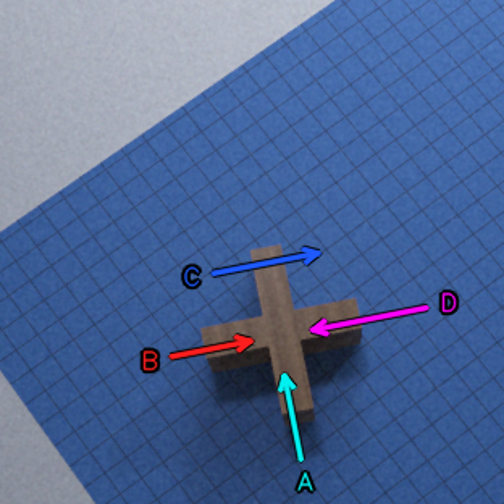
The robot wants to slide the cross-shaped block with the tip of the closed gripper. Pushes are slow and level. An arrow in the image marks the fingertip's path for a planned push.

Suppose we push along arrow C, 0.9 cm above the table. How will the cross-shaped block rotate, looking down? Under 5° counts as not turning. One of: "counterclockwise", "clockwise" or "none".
clockwise

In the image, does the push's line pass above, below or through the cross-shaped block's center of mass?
Above it

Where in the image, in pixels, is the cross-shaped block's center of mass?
(282, 336)

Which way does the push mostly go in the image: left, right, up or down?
right

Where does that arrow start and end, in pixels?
From (213, 273) to (317, 253)
